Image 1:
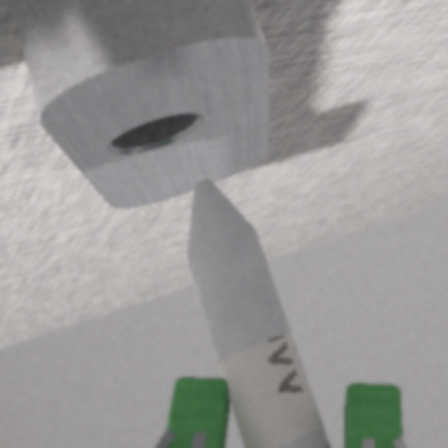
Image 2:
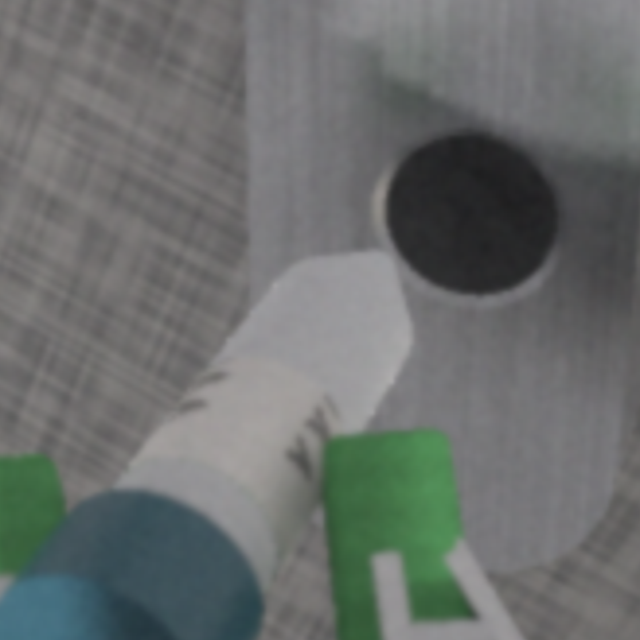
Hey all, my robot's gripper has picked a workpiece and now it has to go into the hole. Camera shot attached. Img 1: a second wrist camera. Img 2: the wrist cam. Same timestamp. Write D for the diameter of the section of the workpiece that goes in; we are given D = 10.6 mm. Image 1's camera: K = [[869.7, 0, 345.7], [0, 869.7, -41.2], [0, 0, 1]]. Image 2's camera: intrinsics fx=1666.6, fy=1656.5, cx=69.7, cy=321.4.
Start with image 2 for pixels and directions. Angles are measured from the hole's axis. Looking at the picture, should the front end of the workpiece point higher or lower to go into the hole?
lower
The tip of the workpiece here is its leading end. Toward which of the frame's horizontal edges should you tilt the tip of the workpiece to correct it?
Toward the bottom edge
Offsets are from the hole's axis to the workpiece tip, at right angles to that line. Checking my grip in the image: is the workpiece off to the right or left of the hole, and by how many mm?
Left, 4.3 mm
